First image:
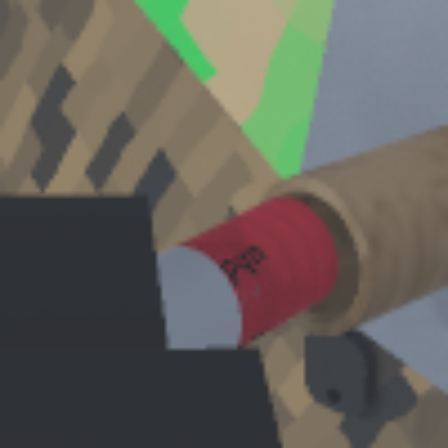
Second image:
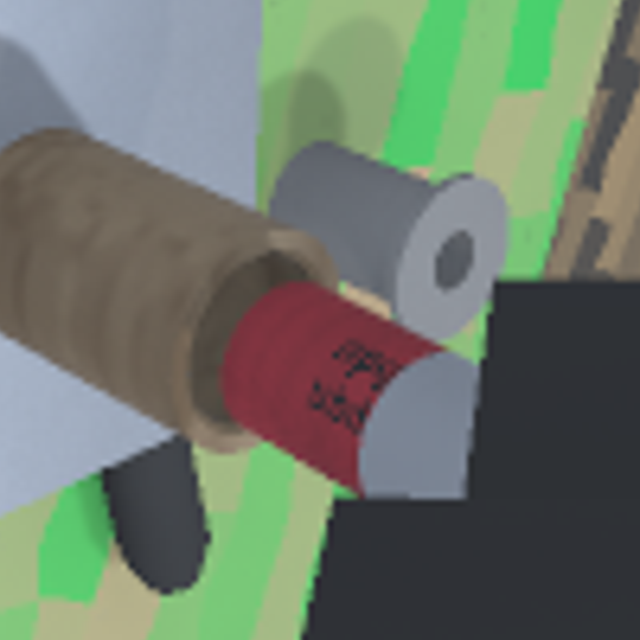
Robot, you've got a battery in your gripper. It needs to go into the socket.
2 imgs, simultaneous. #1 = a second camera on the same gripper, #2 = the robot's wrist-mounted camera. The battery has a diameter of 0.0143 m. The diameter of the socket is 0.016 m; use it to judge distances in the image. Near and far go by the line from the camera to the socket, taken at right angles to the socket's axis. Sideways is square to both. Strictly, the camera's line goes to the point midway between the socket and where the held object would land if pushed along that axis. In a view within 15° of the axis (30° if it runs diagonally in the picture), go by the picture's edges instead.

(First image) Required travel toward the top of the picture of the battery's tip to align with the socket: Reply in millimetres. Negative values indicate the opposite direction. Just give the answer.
-1.6
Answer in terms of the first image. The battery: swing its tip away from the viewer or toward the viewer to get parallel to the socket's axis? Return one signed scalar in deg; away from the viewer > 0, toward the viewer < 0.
-3.0
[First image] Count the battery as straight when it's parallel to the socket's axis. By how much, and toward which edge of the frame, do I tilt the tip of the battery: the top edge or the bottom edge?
6.2° toward the bottom edge
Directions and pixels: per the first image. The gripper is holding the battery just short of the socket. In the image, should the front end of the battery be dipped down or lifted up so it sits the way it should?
down
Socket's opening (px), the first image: [309, 257]
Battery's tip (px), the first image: [294, 249]
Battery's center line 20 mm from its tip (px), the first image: [184, 309]
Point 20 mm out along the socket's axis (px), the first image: [189, 302]
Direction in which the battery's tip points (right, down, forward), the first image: [0.75, -0.25, 0.62]
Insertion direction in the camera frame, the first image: [0.81, -0.17, 0.56]
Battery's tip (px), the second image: [282, 356]
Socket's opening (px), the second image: [259, 342]
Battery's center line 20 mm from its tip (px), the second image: [439, 442]
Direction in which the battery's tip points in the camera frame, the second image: [-0.75, -0.25, 0.62]
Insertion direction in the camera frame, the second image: [-0.81, -0.27, 0.52]
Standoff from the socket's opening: 1.8 mm
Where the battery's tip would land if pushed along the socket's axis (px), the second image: [268, 349]
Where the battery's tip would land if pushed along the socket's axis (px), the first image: [304, 245]
